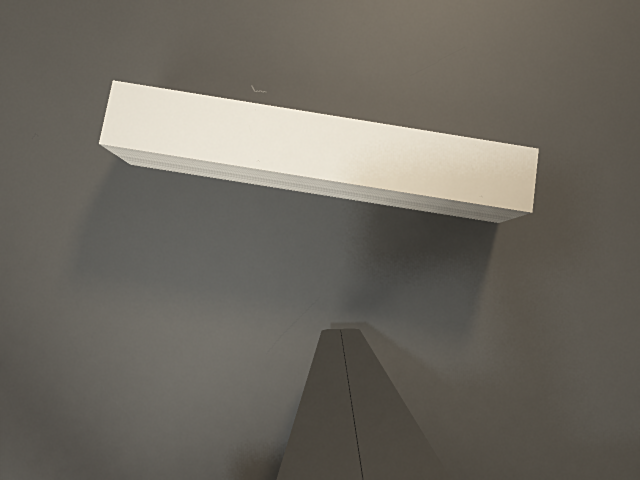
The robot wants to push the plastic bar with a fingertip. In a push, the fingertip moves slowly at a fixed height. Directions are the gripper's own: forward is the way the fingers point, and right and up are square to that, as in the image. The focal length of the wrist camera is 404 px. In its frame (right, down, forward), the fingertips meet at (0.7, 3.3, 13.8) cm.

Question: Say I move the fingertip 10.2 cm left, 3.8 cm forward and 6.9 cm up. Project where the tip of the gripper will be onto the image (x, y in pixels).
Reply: (45, 117)

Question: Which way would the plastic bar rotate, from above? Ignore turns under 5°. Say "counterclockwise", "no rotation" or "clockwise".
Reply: no rotation
